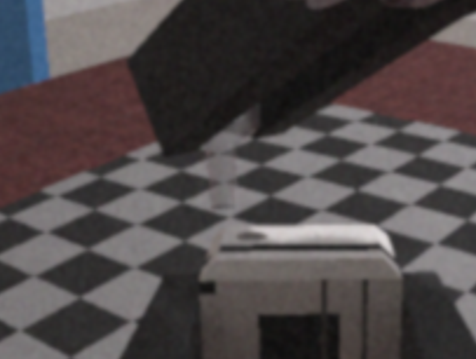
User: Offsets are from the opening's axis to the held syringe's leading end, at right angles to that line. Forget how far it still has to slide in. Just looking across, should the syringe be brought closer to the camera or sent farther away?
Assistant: closer
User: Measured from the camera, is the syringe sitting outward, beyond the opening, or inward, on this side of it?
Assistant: Outward
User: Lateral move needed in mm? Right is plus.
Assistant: 4 mm
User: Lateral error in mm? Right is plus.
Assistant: -4 mm
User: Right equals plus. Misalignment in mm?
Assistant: -4 mm
